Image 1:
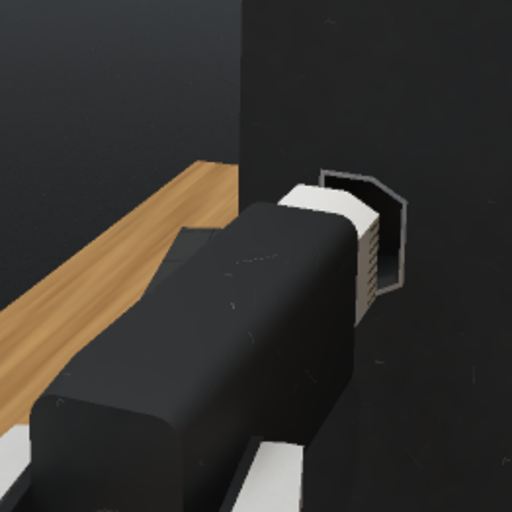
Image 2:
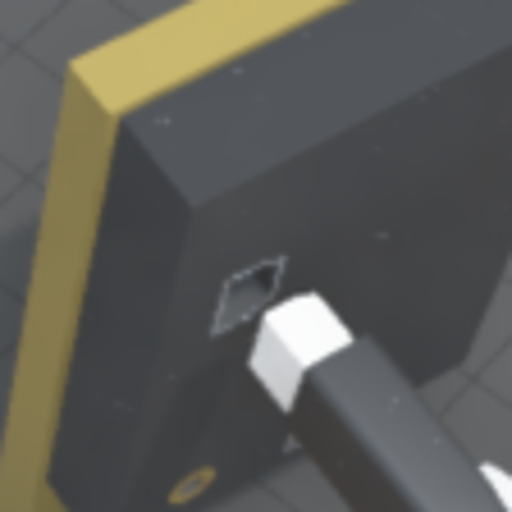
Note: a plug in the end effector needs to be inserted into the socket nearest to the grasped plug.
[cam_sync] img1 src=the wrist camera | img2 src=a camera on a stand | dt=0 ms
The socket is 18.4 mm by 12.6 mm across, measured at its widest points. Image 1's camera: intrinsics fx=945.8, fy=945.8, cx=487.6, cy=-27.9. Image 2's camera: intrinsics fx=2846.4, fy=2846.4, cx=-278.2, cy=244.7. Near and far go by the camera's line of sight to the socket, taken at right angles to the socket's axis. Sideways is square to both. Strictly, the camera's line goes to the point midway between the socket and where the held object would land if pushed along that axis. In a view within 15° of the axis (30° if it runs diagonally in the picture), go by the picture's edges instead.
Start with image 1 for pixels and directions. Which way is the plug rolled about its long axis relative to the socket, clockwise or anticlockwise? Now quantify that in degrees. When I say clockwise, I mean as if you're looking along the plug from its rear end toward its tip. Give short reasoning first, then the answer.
Across its tip, its midline runs from [297, 242] to [377, 255]
Matched to the socket, that would run from [297, 242] to [377, 255]
So it's rolled about 0°
Answer: 0°

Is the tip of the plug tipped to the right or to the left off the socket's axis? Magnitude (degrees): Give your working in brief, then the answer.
Tip at [337, 249]
50 mm back along its center line: [136, 486]
If it were straight, that would be at [136, 486]
The difference has a component of 0.0 px to the left
At about 10.97 px/mm, that's 0.0 / 10.97 = 0.0 mm
Its rear end leans asin(0.0 / 50) = 0° that way
Answer: 0°

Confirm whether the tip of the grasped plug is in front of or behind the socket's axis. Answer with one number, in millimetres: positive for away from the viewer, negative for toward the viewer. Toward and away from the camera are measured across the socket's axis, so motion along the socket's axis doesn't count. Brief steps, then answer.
Image 1: tip at [337, 249], socket at [361, 237]
Image 2: tip at [283, 325], socket at [248, 293]
Let g be the gap along the axis, d the offset away from image 1's camera, and s the offset to the right in image 1
s ≈ -1.6 mm
In image 1 it looks 3.3 mm out along the axis: 0.52 g + 0.85 d + 0.01 s = 3.3
In image 2 it looks 8.6 mm out along the axis: 0.94 g + 0.17 d + 0.31 s = 8.6
Solving: g = 10.1 mm, d = -2.3 mm
Answer: -2.3

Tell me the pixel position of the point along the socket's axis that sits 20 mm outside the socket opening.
[309, 300]

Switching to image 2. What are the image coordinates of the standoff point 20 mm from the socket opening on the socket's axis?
[312, 372]

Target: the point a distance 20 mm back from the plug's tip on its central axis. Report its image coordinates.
[348, 406]

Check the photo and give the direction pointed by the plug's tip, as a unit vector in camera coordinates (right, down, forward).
[-0.50, -0.73, 0.47]

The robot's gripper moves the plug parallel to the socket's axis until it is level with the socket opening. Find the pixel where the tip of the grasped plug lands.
[250, 285]

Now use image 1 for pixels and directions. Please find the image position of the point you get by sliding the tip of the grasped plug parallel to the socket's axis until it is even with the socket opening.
[361, 220]

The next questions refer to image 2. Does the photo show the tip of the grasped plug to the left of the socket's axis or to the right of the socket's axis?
Right

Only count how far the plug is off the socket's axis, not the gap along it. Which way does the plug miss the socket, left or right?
right

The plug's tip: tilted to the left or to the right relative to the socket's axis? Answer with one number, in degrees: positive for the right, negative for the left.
0
